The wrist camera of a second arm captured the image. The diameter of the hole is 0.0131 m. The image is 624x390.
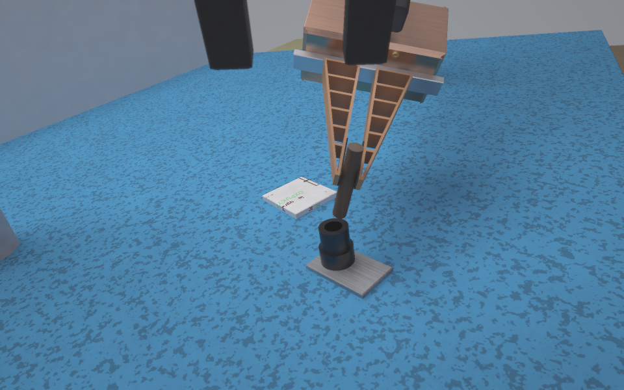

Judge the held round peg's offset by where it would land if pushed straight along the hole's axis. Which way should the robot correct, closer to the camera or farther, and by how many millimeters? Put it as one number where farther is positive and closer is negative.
-2.6 mm

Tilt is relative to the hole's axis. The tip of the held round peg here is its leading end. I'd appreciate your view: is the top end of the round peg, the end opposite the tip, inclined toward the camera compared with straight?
Yes

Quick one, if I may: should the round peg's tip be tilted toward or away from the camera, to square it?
Toward

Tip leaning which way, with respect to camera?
Away from the camera.

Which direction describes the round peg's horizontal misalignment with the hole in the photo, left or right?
Right

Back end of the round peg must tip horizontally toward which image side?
Left

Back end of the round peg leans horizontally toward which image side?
Right
